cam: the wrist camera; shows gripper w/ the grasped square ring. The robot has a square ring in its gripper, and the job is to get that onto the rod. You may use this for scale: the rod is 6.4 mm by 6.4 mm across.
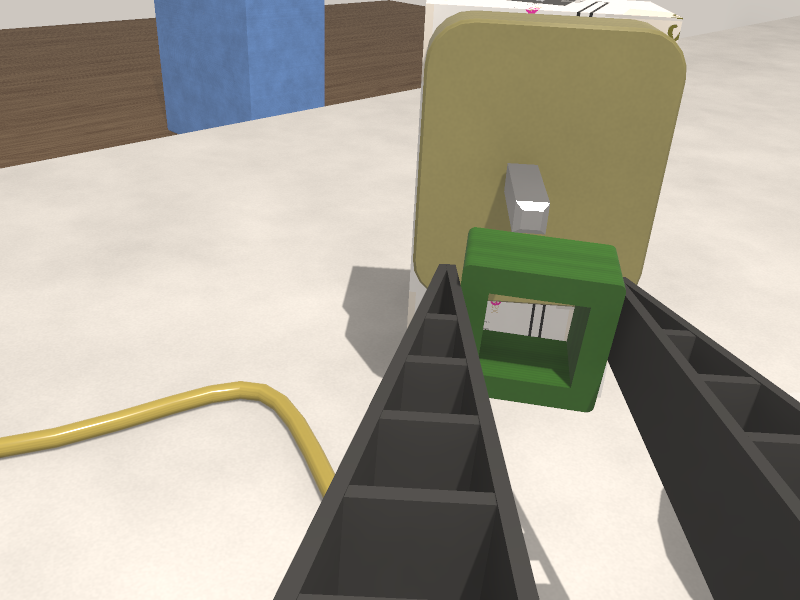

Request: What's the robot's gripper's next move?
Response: Tilt the square ring's back end 5 degrees right, pivoting on its leading end. Turn it 2 degrees counterclockwise, as seen from its back end. Shift the square ring 3.2 mm right and 7.6 mm toward the camera. Then guide it straight on.
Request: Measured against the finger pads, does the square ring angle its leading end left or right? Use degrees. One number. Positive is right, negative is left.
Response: 9
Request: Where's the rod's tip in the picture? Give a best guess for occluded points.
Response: (531, 220)
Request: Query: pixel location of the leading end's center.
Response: (530, 298)
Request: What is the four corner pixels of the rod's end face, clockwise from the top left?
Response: (522, 210), (543, 211), (540, 230), (519, 229)
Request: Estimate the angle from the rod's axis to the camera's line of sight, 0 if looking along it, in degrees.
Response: 23 degrees
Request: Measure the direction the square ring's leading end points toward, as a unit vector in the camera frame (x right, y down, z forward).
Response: [0.14, -0.51, 0.85]
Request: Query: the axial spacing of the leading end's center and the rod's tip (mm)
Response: 15.6 mm
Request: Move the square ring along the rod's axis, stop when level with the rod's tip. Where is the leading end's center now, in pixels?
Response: (522, 259)
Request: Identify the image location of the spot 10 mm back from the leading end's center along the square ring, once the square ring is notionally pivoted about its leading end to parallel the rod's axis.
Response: (536, 327)
